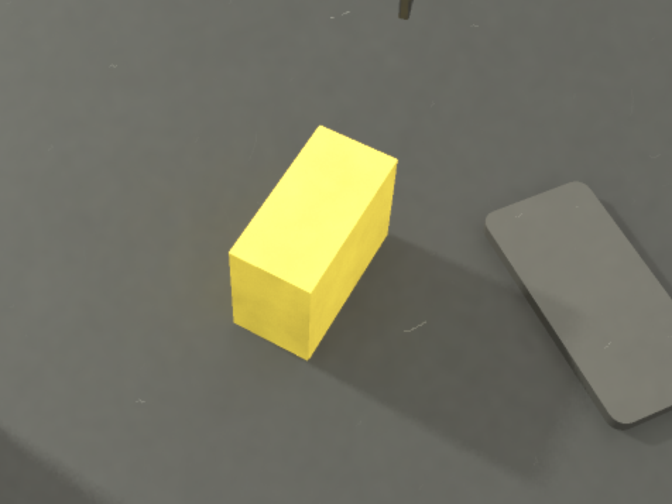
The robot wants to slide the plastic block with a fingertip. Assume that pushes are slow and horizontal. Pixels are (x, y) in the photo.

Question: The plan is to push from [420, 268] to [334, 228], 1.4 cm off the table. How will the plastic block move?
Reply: It slides, and turns counterclockwise by about 25° (seen from above).
